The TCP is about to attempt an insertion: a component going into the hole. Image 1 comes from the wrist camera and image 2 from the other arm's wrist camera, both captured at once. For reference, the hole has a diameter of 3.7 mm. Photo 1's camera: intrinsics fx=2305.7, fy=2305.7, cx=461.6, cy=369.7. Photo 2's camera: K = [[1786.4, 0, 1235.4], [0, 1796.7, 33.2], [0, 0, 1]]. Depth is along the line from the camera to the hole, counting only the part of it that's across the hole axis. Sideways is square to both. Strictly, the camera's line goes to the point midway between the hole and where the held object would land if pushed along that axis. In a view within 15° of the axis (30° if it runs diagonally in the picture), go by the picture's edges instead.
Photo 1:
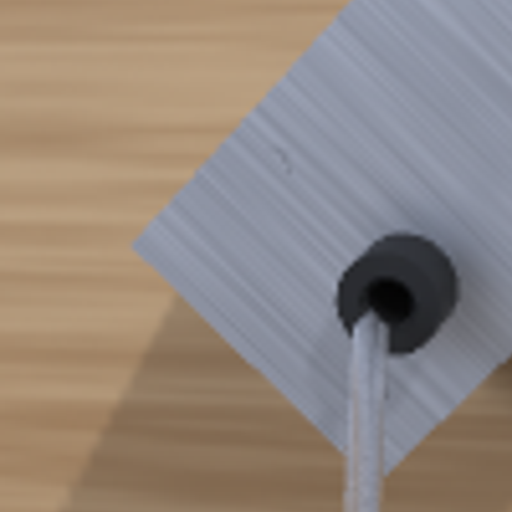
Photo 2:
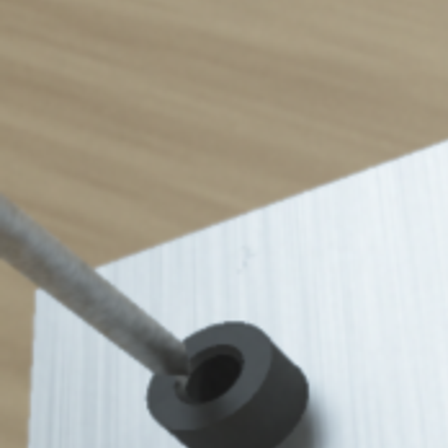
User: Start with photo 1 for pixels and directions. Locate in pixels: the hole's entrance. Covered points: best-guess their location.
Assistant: [387, 305]
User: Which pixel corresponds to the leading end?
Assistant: [370, 311]
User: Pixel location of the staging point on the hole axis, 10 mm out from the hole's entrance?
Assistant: [348, 347]
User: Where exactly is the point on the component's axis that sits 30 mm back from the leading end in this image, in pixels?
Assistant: [363, 498]
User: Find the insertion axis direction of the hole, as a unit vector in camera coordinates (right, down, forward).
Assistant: [0.27, -0.34, 0.90]
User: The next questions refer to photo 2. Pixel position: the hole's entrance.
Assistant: [209, 374]
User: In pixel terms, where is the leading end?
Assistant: [187, 373]
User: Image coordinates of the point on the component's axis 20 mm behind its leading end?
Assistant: [57, 270]
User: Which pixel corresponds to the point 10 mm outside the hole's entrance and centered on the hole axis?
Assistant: [127, 297]
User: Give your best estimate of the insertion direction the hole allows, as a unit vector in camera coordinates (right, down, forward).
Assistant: [0.10, 0.64, 0.76]
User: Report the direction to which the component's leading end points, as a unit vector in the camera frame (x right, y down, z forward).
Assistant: [-0.12, 0.47, 0.87]
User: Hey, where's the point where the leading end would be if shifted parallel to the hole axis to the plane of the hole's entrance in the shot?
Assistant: [189, 375]
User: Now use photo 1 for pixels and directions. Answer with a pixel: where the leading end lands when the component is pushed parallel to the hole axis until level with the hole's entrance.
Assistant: [371, 310]
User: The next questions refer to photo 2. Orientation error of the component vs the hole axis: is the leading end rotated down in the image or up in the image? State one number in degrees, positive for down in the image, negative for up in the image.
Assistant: -1.9
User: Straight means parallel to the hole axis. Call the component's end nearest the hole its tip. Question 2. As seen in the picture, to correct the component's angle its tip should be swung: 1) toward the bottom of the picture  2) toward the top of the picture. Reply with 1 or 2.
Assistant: 1
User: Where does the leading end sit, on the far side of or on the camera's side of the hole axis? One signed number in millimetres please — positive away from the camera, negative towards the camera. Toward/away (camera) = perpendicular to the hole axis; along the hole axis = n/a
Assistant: 1
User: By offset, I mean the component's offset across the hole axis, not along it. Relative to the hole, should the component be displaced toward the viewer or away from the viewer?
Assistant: Toward the viewer
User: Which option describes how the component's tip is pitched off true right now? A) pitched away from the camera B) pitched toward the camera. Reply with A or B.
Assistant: A
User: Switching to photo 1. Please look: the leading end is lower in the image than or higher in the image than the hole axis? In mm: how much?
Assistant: lower, 1 mm
